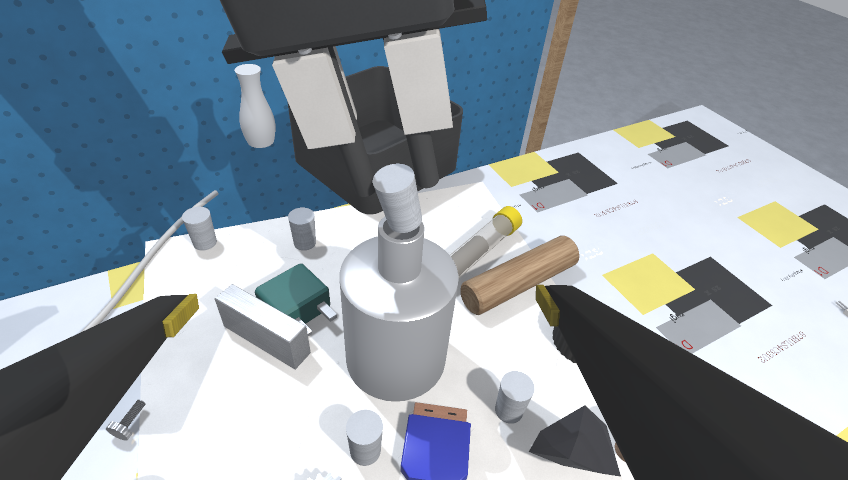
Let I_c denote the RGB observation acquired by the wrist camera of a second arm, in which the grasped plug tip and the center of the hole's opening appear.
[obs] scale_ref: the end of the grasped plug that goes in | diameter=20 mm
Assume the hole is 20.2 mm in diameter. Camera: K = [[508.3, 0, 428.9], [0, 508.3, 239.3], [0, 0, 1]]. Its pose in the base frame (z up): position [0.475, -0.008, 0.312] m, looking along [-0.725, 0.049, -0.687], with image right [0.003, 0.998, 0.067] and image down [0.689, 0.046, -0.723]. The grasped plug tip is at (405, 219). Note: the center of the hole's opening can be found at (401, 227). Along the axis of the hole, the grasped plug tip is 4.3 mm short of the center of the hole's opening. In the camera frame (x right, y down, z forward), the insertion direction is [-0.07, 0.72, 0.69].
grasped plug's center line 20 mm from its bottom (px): (397, 193)
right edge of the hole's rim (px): (419, 227)
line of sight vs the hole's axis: 48 deg
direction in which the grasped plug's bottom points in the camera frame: [0.15, 0.64, 0.75]
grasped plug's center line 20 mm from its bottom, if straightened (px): (406, 190)
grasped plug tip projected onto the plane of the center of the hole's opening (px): (404, 225)
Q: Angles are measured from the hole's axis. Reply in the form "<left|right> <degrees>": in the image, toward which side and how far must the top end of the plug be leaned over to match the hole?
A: right 13
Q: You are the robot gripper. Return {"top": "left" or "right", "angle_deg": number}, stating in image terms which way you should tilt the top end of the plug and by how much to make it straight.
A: {"top": "right", "angle_deg": 13}
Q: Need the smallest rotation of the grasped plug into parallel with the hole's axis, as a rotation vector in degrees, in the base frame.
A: [-13, -6, 0]
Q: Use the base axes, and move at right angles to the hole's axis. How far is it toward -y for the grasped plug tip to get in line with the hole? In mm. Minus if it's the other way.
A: 1.9
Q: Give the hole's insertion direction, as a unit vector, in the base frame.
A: [0.00, 0.00, -1.00]
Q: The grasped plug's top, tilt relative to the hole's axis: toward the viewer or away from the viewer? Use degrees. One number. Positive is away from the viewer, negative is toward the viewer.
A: -6
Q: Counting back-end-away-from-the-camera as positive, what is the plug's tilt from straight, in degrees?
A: -6 degrees
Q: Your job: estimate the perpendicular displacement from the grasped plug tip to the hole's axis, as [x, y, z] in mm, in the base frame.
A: [1.3, -1.9, 0.0]
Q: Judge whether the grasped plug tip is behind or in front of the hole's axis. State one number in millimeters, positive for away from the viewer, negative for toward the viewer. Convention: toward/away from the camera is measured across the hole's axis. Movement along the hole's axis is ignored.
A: 1.3
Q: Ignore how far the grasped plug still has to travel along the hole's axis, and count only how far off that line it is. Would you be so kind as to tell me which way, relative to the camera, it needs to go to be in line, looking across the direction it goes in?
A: Toward the camera
